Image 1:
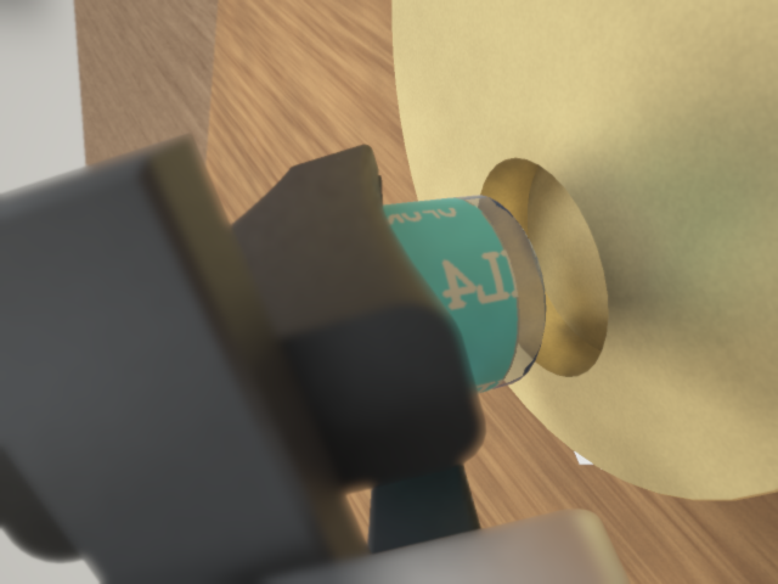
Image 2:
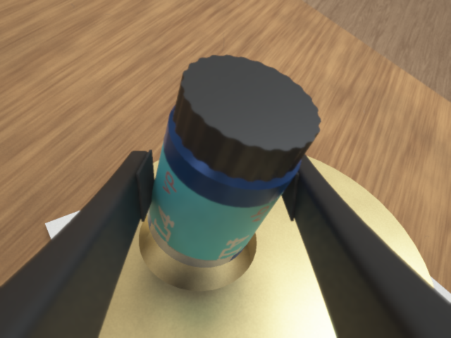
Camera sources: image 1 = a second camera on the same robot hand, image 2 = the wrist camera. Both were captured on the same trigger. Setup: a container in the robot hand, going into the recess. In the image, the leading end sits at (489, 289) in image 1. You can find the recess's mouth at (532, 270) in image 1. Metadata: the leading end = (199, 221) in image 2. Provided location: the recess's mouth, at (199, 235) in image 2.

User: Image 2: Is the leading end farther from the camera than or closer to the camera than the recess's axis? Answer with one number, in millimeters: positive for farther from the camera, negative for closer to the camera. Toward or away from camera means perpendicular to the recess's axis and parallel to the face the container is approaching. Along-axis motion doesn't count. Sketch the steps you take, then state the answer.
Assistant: Image 2: leading end at (199, 221), recess at (199, 235)
Image 1: leading end at (489, 289), recess at (532, 270)
Let g be the gap along the axis, d the offset away from image 2's camera, and s the offset to the right in image 2
s ≈ -0.6 mm
In image 2 it looks 5.7 mm out along the axis: 0.59 g + 0.81 d = 5.7
In image 1 it looks 9.9 mm out along the axis: 0.88 g + 0.43 d - 0.22 s = 9.9
Solving: g = 11.9 mm, d = -1.6 mm
=> -1.6
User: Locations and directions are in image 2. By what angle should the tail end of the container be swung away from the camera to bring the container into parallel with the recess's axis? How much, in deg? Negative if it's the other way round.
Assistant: 5
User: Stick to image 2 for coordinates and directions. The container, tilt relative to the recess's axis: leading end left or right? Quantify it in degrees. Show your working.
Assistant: Leading end at (199, 221)
50 mm back along its center line: (238, 132)
If it were straight, that would be at (211, 119)
The difference has a component of 27.9 px right
At about 3.31 px/mm, that's 27.9 / 3.31 = 8.4 mm
Its tail end leans asin(8.4 / 50) = 10° that way, so its leading end points left
=> 10 deg left
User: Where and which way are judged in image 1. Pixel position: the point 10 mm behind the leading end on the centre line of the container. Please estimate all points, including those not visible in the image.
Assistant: (450, 297)
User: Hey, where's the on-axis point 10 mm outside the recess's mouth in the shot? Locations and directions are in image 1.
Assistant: (493, 282)
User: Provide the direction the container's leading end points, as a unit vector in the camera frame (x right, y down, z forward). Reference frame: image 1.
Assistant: [0.91, -0.16, 0.39]
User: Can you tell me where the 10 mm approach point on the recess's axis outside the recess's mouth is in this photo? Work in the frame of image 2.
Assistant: (200, 221)
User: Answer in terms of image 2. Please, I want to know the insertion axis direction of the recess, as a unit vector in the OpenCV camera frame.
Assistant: [-0.13, 0.73, 0.67]
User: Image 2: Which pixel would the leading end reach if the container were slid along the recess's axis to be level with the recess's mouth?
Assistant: (197, 238)
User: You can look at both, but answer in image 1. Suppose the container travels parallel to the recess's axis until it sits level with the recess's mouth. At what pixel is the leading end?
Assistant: (536, 274)
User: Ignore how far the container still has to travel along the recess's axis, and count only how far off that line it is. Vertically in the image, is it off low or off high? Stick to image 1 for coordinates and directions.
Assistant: Low
